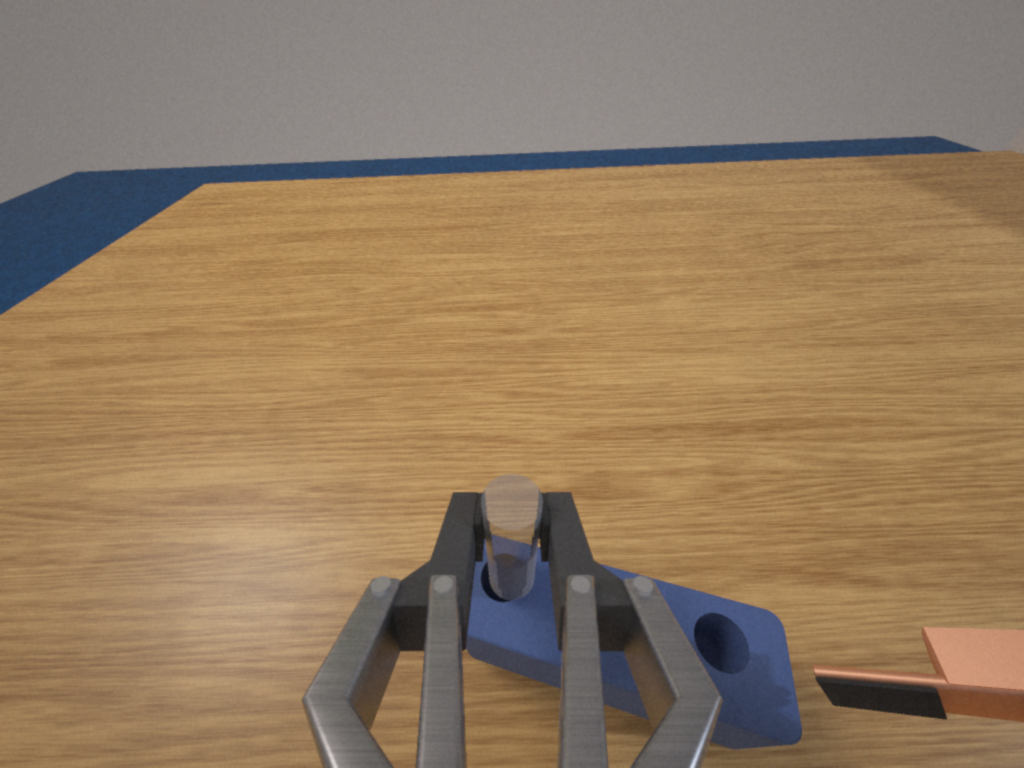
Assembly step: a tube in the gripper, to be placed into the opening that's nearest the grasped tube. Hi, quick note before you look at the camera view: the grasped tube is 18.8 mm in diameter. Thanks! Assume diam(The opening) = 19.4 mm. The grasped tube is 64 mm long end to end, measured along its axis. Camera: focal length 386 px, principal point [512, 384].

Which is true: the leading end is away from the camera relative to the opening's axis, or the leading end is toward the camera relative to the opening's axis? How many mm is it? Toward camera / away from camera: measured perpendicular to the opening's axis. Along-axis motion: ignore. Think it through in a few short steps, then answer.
Leading end at [512, 576], opening at [503, 576]
Gap along the axis ≈ 0.4 mm
Pushed straight in, it lands at [512, 577]
Its miss has a component of 1.4 px toward the camera
Scale that way ≈ 2.52 px/mm
Offset = 1.4 / 2.52 = 0.6 mm
Answer: 0.6 mm toward

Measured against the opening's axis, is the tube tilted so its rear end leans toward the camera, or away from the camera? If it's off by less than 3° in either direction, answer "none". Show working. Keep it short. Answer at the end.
If it were straight, the tube would be seen about 18° from end-on
It's seen about 19° from end-on
Its rear end leans 19 - 18 = 1° away from the camera, so its leading end points toward the camera
Answer: none

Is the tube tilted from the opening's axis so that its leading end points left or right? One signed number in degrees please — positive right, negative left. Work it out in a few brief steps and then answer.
Leading end at [512, 576]
50 mm back along its center line: [512, 521]
If it were straight, that would be at [507, 523]
The difference has a component of 4.9 px right
At about 3.05 px/mm, that's 4.9 / 3.05 = 1.6 mm
Its rear end leans asin(1.6 / 50) = 2° that way, so its leading end points left
Answer: -2

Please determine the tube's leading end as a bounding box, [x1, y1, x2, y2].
[492, 556, 531, 598]

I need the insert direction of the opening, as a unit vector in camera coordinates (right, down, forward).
[0.03, 0.70, 0.71]

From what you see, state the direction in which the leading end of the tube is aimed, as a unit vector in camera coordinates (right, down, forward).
[0.00, 0.71, 0.70]
